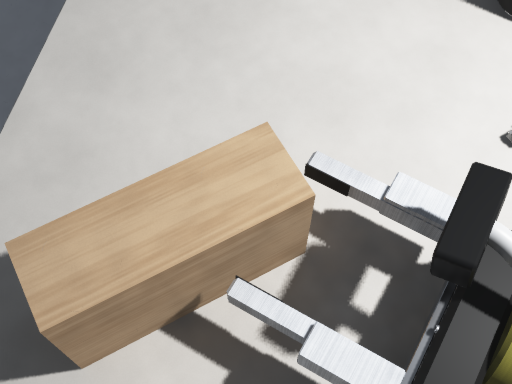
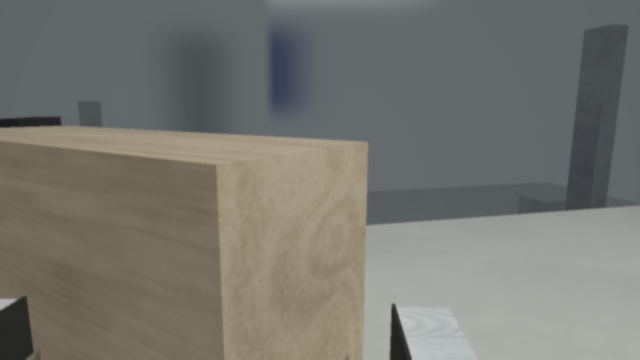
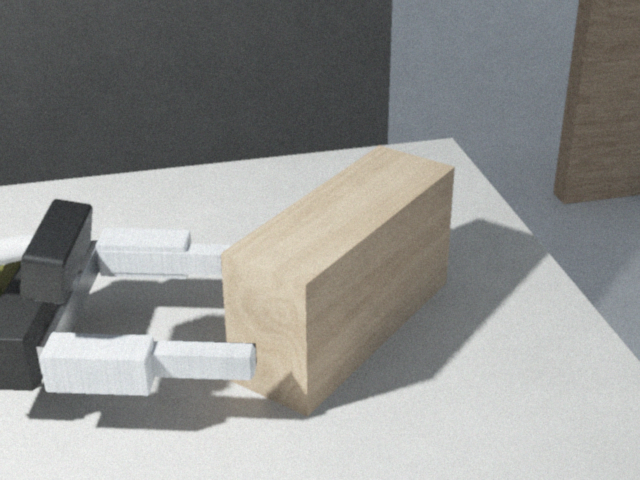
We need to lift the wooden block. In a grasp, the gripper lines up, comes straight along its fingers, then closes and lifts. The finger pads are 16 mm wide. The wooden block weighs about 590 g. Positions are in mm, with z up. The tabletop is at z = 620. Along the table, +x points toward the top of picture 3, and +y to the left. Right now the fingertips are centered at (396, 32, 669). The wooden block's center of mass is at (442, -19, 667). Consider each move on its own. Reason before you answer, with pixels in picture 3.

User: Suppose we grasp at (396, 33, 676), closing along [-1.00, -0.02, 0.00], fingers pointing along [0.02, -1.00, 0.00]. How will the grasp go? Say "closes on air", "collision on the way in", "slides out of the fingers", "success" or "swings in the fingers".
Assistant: Open fingertips: (264, 257) and (260, 344)
Their height above the table: 56 mm
Way in: clear.
The fingers overlap it by 23 mm from their tips.
They meet a corner or a slope.
That's too steep for friction to hold.
Answer: slides out of the fingers

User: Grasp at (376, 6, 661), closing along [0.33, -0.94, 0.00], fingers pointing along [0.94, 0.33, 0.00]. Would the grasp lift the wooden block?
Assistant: Open fingertips: (232, 354) and (379, 322)
Their height above the table: 41 mm
Way in: clear.
The fingers overlap it by 22 mm from their tips.
They meet a corner or a slope.
That's too steep for friction to hold.
Answer: No
